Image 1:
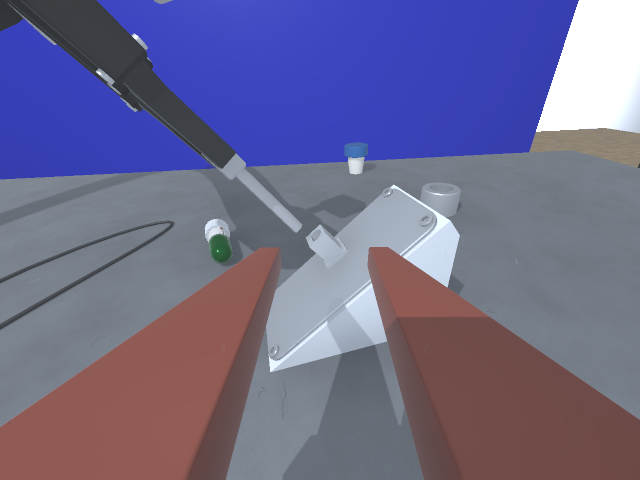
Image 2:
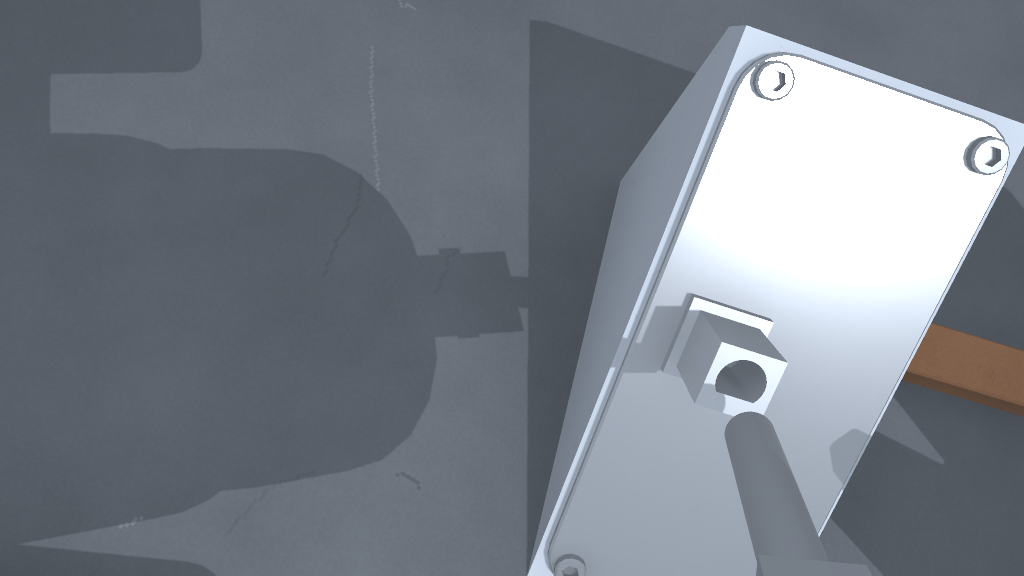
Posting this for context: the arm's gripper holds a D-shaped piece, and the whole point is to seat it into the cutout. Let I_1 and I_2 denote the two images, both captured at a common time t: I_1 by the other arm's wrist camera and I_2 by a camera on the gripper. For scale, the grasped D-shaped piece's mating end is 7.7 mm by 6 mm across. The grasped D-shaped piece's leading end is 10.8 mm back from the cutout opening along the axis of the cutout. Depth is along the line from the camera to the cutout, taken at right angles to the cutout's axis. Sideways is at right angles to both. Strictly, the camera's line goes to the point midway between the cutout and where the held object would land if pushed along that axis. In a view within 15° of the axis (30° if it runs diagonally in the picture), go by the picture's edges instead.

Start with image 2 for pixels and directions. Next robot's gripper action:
Tilt the D-shaped piece's rear end 5° to the right and 7° further from the camera, pivoting on its leading end. Twist it 18° clockwise, as seen from its rear end. Shift the D-shaped piece 3.1 mm to the right and 2.5 mm nearer to the camera. Then push it straight in.
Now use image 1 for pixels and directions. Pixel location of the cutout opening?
(315, 235)
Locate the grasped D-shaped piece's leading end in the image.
(297, 229)
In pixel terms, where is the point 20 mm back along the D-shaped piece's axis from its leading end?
(270, 203)
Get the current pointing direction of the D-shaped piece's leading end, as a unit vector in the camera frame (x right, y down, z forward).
[0.66, 0.65, 0.38]
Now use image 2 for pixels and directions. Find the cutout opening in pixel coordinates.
(740, 383)
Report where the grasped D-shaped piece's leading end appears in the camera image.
(749, 434)
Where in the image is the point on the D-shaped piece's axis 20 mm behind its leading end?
(770, 497)
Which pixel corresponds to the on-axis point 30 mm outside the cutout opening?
(802, 478)
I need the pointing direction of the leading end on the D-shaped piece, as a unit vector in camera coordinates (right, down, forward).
[0.15, -0.24, 0.96]
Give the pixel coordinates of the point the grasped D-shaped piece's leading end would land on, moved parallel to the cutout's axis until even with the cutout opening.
(731, 403)
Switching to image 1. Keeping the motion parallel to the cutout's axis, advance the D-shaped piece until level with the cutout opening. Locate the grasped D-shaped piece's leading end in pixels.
(310, 240)
